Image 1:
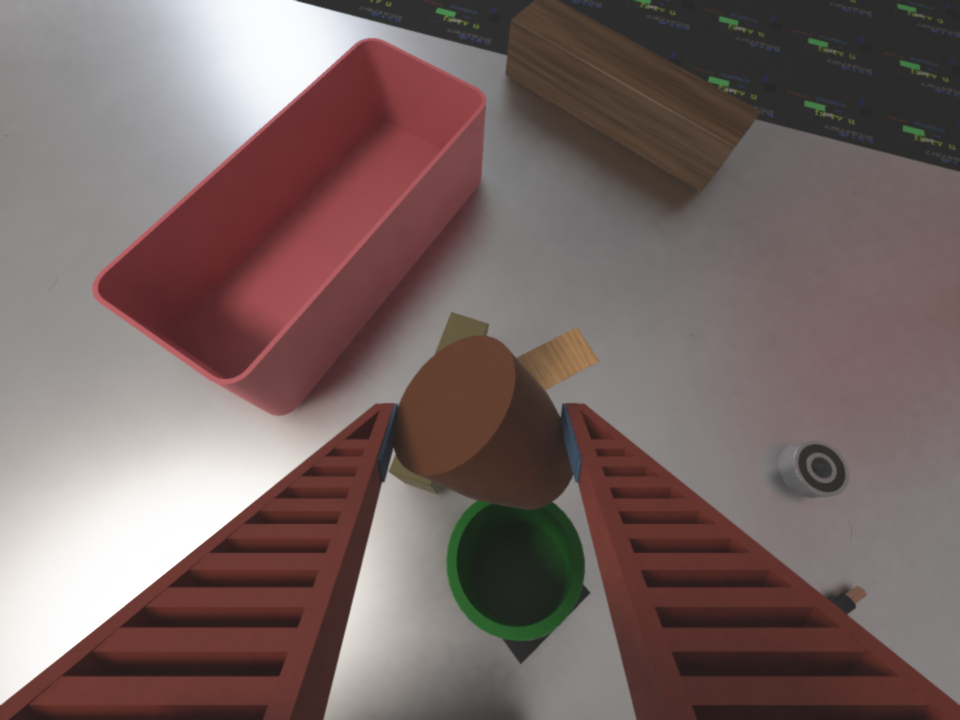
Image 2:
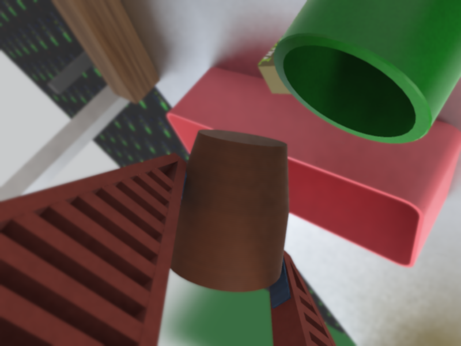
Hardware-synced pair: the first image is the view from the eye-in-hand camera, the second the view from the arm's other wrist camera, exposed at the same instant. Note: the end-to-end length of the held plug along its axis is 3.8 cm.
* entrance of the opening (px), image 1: [514, 558]
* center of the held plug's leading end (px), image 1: [534, 463]
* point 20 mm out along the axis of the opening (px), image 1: [511, 549]
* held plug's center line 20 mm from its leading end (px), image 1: [494, 433]
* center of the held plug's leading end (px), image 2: [242, 137]
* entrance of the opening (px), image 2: [344, 95]
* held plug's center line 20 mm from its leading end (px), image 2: [232, 204]
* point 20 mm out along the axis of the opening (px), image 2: [300, 164]
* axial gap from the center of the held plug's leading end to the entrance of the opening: 0.0182 m
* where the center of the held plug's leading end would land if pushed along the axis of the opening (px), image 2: [276, 85]
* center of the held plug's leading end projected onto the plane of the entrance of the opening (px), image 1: [535, 481]
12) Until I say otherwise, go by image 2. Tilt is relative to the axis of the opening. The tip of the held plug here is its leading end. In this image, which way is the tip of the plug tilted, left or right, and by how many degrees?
Left, 23 degrees
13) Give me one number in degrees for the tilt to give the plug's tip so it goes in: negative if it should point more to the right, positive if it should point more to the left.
-23°
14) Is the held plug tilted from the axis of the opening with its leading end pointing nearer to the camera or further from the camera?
nearer
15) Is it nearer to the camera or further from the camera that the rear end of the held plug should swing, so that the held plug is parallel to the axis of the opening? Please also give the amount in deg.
22 degrees nearer
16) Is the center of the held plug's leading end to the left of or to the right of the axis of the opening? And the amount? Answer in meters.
0.0161 m left
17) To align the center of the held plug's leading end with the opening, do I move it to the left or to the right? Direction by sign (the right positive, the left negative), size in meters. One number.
0.0161
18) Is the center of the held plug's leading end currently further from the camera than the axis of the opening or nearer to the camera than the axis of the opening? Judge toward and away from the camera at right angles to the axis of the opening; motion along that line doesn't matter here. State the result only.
further
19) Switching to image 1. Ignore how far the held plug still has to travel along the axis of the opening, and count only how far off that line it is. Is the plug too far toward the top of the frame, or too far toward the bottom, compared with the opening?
Too far toward the top
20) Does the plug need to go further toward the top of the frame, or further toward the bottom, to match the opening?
Further toward the bottom
